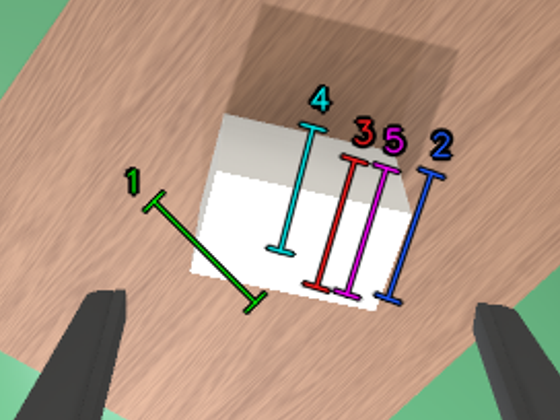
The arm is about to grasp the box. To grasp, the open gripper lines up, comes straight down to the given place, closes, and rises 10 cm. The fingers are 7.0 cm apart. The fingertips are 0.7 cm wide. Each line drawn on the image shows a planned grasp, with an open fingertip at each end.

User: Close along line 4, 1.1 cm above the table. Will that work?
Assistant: Yes.
